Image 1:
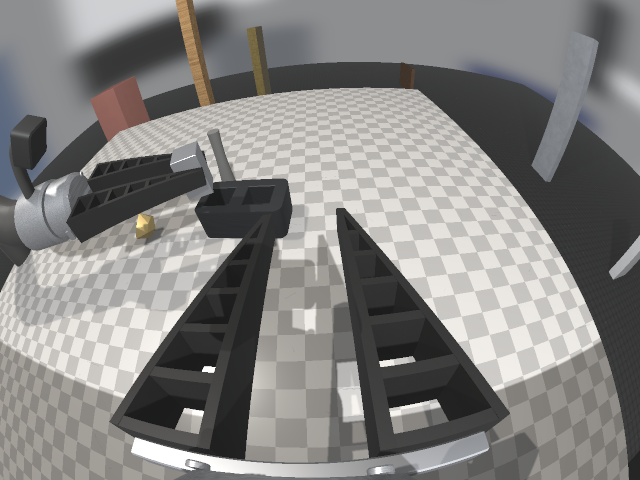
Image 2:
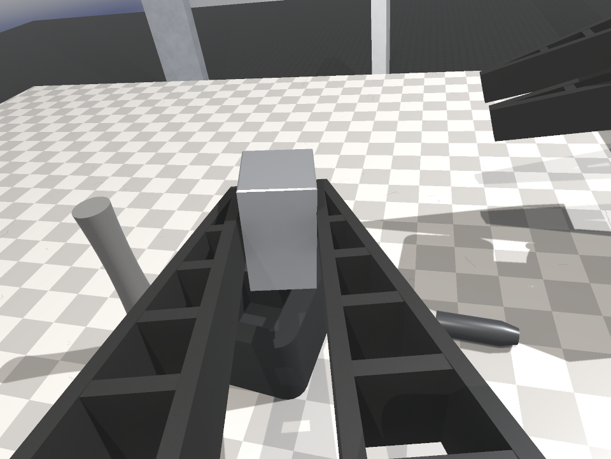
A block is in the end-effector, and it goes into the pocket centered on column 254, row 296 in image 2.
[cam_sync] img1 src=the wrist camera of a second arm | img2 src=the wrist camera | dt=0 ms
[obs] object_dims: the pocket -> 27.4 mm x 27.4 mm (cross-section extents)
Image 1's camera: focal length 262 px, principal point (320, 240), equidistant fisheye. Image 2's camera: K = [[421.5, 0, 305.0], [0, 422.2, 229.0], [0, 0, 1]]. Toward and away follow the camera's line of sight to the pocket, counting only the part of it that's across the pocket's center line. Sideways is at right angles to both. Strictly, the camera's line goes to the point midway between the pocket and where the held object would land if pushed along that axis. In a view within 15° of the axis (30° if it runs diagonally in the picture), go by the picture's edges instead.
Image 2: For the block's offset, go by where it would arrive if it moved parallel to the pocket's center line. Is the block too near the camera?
Yes
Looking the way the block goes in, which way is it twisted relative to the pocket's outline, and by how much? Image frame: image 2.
Counterclockwise, 22°
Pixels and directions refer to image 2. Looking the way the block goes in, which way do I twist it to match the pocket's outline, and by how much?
Clockwise, 22°
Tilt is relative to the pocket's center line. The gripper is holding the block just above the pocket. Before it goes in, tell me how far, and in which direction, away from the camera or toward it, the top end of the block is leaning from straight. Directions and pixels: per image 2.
3 degrees, toward the camera
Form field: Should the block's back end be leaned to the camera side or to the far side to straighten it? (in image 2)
The back end should be leaned 3° to the far side.
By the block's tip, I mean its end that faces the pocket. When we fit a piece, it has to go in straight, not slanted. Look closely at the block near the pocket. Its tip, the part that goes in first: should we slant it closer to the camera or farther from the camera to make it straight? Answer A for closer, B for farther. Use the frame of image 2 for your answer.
A
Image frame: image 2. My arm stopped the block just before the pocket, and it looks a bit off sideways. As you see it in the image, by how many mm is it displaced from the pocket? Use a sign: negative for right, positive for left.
-13.6 mm
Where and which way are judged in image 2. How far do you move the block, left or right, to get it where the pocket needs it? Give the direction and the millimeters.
13.6 mm left
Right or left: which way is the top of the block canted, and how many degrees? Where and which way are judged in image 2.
Right, 5 degrees
